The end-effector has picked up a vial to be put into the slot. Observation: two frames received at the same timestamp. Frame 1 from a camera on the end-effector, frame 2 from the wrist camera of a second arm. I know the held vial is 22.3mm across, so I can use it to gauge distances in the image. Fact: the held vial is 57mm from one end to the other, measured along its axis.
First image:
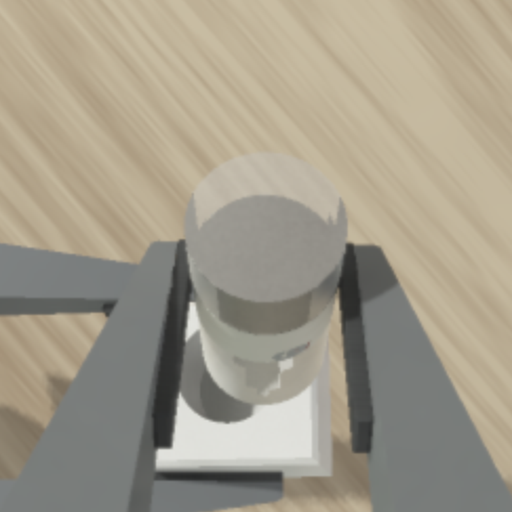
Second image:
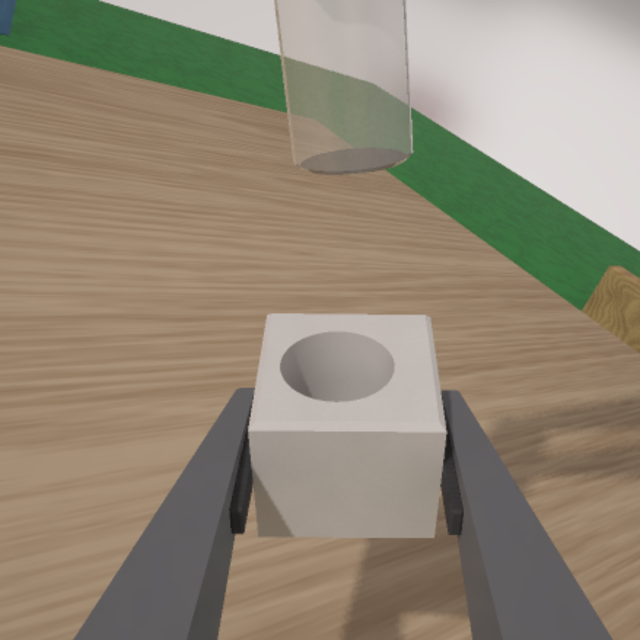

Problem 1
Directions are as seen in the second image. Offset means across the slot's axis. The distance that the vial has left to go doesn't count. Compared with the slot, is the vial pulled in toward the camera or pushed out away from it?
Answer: Pushed out
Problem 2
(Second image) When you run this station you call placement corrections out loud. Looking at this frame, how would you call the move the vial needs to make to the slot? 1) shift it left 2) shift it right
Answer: 1
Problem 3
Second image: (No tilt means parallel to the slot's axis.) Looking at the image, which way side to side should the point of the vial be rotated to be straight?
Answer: Left
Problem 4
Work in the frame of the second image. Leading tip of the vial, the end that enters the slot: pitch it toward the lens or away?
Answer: Away
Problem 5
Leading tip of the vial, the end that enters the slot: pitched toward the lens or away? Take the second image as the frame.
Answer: Toward the lens
